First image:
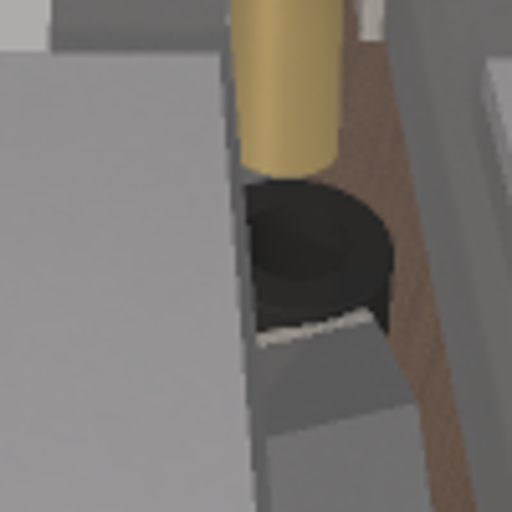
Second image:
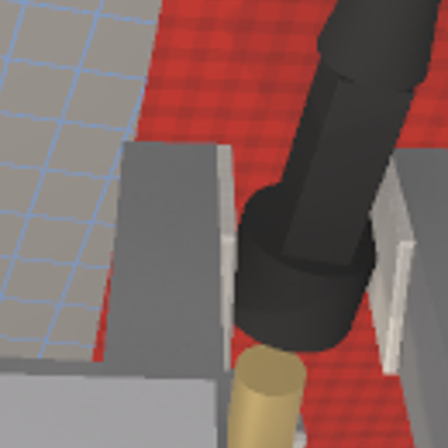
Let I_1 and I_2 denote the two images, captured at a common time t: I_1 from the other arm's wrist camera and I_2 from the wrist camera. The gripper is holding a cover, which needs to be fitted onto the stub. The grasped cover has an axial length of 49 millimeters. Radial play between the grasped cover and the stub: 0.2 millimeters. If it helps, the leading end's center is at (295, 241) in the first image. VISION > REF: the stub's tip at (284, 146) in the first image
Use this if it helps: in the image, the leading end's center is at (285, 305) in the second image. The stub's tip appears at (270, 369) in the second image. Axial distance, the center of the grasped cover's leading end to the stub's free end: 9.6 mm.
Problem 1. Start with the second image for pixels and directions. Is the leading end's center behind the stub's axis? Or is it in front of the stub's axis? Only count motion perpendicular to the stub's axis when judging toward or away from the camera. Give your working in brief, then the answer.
The second image: leading end at (285, 305), stub at (270, 369)
The first image: leading end at (295, 241), stub at (284, 146)
Let g be the gap along the axis, d the offset away from the second image's camera, and s the offset to the right in the second image
s ≈ 0.5 mm
In the second image it looks 7.7 mm out along the axis: 0.7 g + 0.71 d = 7.7
In the first image it looks 7.6 mm out along the axis: 0.85 g - 0.22 d - 0.49 s = 7.6
Solving: g = 9.6 mm, d = 1.4 mm
Answer: behind
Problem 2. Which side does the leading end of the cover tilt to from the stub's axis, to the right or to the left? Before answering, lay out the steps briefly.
Leading end at (285, 305)
30 mm back along its center line: (356, 101)
If it were straight, that would be at (320, 97)
The difference has a component of 36.5 px to the right
At about 9.57 px/mm, that's 36.5 / 9.57 = 3.8 mm
Its tail end leans asin(3.8 / 30) = 7° that way, so its leading end points to the left
Answer: left
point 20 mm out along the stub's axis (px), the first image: (280, 353)
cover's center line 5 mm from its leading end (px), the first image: (292, 287)
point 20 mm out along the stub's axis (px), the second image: (291, 245)
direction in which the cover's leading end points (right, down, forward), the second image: [-0.19, 0.79, 0.58]
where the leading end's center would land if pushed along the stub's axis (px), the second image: (275, 362)
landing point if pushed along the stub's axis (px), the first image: (297, 140)
